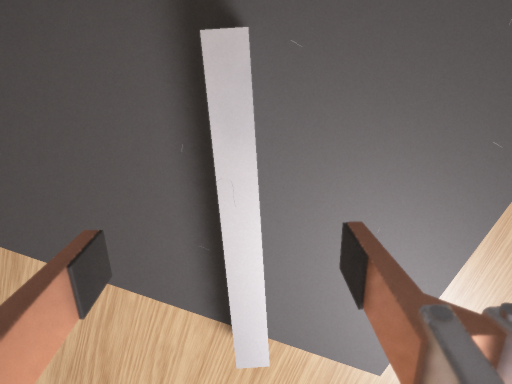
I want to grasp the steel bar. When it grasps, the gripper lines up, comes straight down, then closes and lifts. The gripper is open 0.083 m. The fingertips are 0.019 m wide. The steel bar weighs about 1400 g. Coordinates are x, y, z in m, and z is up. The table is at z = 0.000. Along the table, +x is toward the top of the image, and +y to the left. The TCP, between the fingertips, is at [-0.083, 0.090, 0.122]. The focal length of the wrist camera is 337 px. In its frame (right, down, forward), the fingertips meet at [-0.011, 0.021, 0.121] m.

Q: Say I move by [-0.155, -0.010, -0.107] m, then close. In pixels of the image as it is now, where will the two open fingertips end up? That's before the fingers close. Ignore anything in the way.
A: [200, 352] and [301, 348]

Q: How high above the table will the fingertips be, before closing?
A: 0.015 m

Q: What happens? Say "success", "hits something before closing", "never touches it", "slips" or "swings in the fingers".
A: swings in the fingers

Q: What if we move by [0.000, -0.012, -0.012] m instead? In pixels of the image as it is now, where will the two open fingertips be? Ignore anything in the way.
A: [152, 237] and [364, 230]

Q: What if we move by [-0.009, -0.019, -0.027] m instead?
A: [179, 238] and [366, 231]

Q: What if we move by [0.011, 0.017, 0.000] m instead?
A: [54, 224] and [295, 216]
